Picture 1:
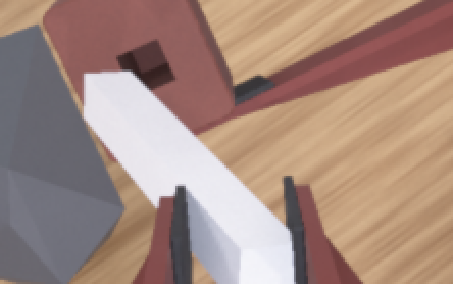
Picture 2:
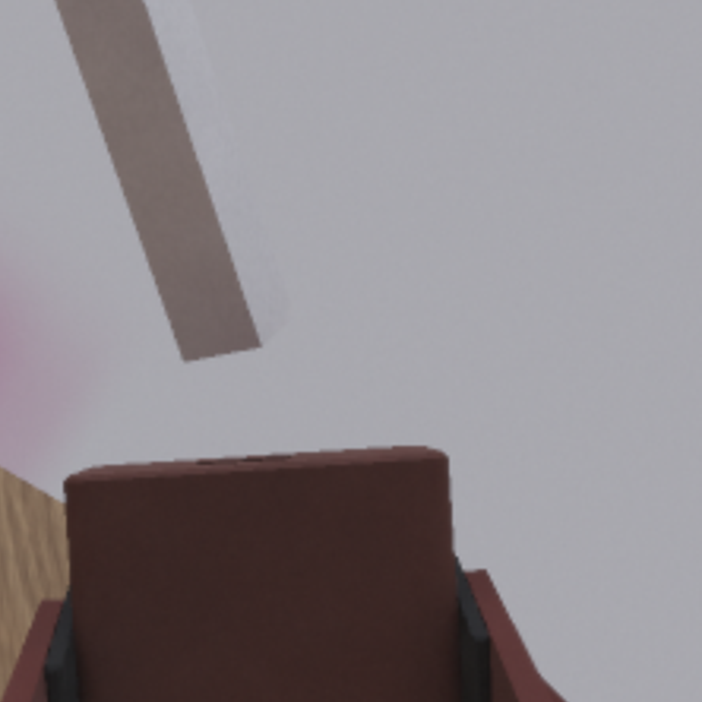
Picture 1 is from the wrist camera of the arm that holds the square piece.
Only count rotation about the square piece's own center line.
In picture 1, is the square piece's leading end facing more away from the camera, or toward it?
Away
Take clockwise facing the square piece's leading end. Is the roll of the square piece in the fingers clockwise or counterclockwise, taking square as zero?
Counterclockwise
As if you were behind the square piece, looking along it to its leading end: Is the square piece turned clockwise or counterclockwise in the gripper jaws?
Clockwise
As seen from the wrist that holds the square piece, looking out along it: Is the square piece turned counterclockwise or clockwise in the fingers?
Clockwise
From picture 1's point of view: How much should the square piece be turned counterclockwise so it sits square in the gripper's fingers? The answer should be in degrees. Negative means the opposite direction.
9
